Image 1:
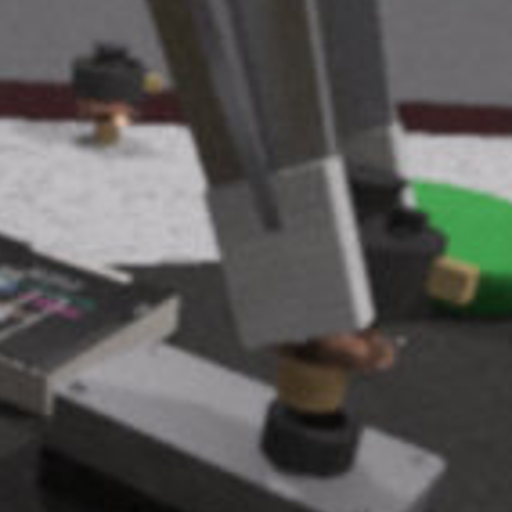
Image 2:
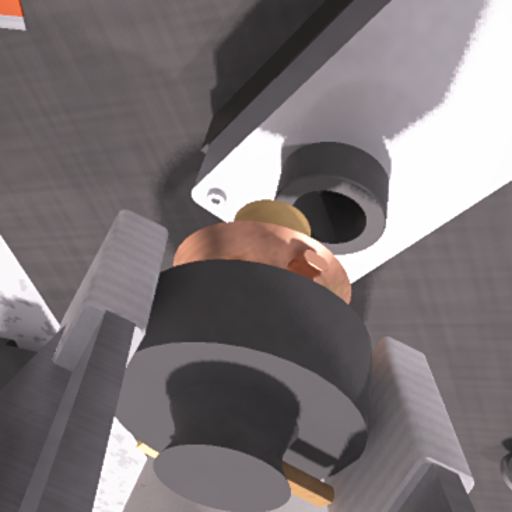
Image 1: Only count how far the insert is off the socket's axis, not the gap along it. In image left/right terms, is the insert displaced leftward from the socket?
Yes
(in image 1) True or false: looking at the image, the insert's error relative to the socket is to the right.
False
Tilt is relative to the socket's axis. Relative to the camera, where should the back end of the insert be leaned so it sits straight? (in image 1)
Toward the camera
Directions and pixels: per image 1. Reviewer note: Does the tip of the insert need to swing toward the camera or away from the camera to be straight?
The tip needs to swing 2° away from the camera.
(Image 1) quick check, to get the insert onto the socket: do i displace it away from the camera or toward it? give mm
away from the camera, 12 mm
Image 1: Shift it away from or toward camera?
Away
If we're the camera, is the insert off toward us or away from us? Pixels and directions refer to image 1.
toward us
